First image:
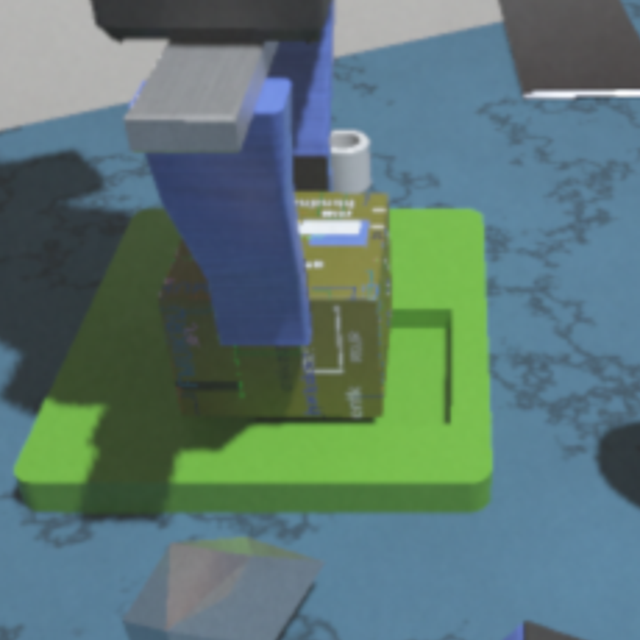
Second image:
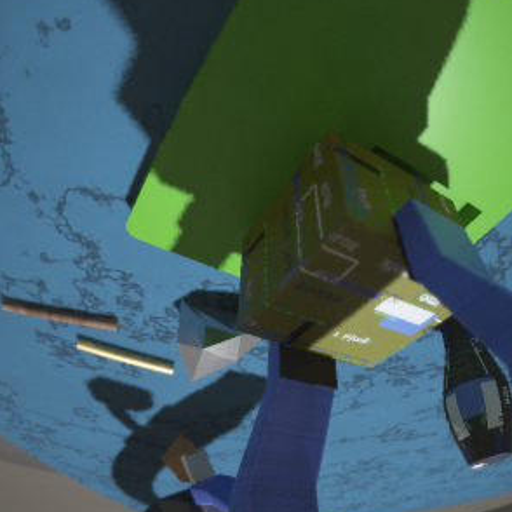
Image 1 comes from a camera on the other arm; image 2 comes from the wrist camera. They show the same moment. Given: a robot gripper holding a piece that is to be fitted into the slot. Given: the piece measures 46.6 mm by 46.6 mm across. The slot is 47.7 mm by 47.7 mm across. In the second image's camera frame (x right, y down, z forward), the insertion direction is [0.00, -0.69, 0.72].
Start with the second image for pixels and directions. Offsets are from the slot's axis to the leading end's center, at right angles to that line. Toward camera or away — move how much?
11 mm away from the camera.

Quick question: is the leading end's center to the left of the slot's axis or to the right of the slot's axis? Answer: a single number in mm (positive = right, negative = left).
-11

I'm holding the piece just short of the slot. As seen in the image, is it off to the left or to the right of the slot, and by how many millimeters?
To the left, 11 mm
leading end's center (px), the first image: [294, 358]
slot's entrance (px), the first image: [356, 362]
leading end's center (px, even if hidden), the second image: [347, 218]
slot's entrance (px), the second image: [385, 231]
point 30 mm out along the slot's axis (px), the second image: [404, 308]
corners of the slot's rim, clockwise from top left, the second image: [375, 144], [483, 211], [389, 291], [283, 249]
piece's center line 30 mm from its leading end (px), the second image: [361, 300]
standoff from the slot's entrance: 2 mm
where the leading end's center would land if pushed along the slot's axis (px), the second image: [346, 214]
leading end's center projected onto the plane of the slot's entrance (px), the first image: [295, 364]
